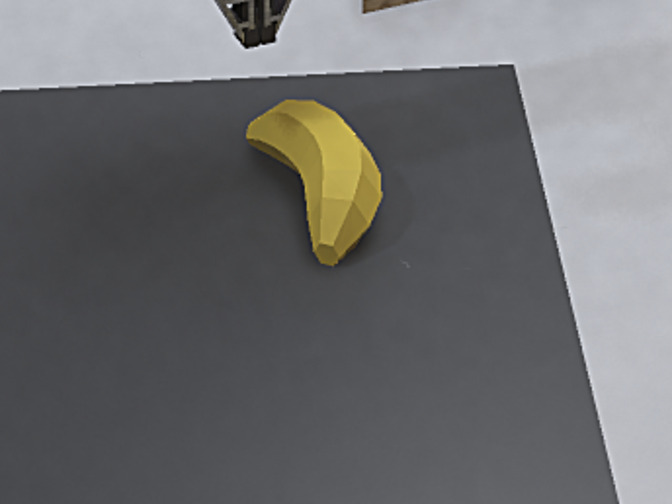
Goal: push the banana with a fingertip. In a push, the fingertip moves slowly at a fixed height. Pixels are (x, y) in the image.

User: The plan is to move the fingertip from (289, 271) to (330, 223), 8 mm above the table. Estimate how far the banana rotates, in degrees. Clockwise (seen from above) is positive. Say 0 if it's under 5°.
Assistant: -16
